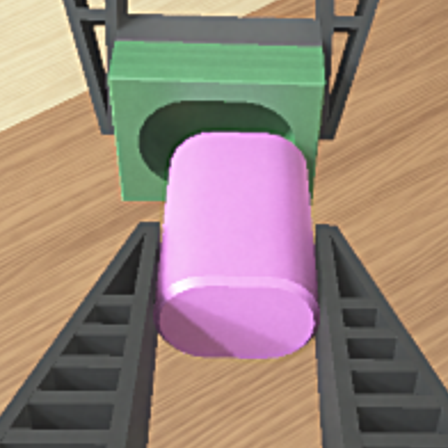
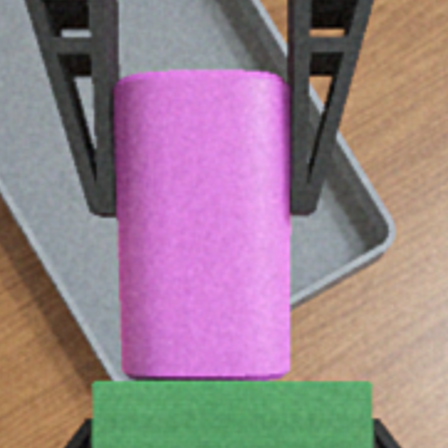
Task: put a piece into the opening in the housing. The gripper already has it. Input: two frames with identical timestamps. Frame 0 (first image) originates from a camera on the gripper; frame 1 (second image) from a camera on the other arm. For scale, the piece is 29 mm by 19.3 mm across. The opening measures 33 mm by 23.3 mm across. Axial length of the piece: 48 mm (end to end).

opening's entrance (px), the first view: (217,146)
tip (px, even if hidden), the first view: (239,169)
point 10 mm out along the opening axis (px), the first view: (215,178)
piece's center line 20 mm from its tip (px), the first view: (238,226)
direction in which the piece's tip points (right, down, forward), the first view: [-0.01, -0.66, 0.75]
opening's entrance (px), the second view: (232,383)
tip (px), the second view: (205,377)
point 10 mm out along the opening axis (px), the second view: (232,323)
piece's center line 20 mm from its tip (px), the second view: (204,258)
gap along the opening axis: 1.3 mm
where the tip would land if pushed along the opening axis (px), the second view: (205,384)
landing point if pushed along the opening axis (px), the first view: (239,165)
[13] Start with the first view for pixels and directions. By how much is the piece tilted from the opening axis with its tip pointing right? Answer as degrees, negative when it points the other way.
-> -0.2
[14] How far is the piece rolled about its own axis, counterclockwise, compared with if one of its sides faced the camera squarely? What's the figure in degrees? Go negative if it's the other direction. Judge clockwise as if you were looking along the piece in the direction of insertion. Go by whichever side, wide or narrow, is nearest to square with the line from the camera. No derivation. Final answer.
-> 0.0
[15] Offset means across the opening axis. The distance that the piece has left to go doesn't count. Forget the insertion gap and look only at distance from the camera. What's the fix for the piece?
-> Move it toward the camera.
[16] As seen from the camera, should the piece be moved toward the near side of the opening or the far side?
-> near
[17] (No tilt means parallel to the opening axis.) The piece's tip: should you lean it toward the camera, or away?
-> toward
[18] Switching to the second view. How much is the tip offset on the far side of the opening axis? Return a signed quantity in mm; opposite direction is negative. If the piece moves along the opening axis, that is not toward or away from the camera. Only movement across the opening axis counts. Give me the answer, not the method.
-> 5.1
